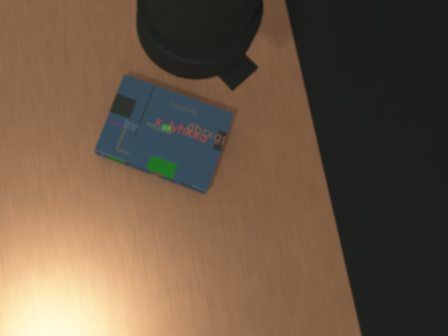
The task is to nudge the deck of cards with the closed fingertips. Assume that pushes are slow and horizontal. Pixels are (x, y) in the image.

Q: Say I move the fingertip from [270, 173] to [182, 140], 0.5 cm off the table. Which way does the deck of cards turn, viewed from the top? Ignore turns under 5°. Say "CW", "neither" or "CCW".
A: neither
